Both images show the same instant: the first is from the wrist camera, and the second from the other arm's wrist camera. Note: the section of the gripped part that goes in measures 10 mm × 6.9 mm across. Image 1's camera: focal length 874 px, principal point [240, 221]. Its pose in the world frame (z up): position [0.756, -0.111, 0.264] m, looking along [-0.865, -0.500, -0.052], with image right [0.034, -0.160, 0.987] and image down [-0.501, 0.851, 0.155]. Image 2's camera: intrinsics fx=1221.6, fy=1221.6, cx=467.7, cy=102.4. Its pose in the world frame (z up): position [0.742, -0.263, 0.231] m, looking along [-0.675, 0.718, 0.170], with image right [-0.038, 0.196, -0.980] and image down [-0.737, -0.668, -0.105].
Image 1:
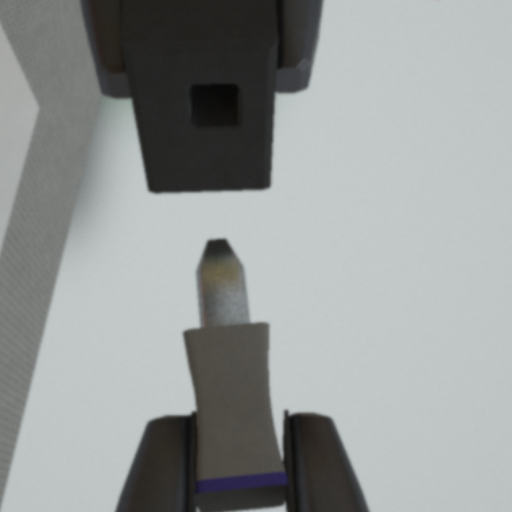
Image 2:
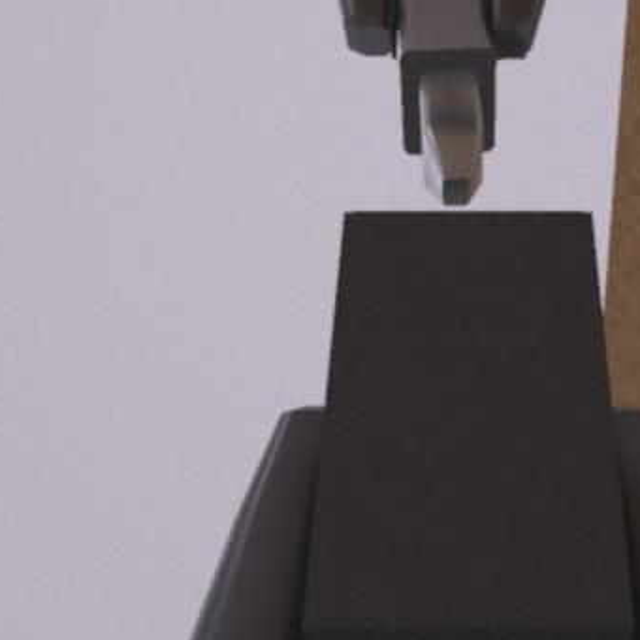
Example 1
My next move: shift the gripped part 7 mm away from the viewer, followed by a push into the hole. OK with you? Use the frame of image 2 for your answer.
No. That move goes the wrong way. Tilt the gripped part's back end 4° to the right and 3° toward the viewer, pivoting on its tip. Move the gripped part 7 mm toward the viewer. Then slide it straight in.

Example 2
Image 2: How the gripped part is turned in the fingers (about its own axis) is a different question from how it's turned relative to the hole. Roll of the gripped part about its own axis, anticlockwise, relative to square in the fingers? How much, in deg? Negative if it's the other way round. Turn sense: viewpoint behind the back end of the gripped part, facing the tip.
0

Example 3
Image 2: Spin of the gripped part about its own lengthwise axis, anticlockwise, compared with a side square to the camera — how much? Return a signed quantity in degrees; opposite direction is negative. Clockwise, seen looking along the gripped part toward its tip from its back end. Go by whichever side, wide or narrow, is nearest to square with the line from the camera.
3
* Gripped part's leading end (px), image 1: [217, 245]
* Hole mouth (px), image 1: [214, 107]
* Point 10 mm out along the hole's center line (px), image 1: [216, 162]
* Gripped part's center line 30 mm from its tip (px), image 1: [237, 450]
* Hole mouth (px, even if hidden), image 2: [451, 297]
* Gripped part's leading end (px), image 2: [455, 192]
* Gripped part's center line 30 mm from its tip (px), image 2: [443, 33]
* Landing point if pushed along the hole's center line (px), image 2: [454, 339]
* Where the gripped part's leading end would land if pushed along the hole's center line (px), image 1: [214, 133]

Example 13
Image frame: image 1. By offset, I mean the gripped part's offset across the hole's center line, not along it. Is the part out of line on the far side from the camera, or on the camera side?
On the far side from the camera, 7 mm.
